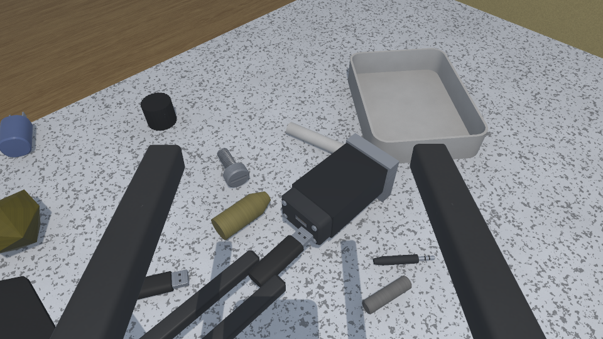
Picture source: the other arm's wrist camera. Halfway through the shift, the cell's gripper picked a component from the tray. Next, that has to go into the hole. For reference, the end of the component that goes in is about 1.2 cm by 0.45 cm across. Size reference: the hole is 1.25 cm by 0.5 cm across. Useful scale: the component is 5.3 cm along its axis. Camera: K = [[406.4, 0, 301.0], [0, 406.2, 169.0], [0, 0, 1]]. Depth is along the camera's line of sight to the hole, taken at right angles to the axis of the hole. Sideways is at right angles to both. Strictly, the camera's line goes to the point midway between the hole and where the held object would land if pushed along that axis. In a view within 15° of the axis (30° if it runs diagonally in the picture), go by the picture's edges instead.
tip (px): (307, 232)
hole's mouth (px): (300, 221)
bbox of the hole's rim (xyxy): [295, 214, 306, 227]
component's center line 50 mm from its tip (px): (258, 277)
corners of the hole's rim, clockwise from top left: (295, 214), (306, 224), (306, 227), (295, 218)
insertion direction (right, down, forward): [0.71, -0.53, 0.46]
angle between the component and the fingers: 2 degrees
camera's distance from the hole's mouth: 32.3 cm
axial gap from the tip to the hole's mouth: 6.8 mm
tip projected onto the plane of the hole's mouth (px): (313, 226)
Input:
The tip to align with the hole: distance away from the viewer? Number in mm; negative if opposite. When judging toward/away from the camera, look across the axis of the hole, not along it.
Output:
+12.1
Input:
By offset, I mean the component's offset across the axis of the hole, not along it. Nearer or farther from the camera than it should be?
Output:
nearer
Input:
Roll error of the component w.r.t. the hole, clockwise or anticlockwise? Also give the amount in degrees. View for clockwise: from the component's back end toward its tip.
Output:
Unclear from this view: probably between 11 degrees clockwise and 18 degrees anticlockwise. I'd look again from closer, or from another side.
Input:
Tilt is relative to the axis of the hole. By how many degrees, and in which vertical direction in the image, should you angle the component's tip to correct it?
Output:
2° down
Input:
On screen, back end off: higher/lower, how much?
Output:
Lower, 2°
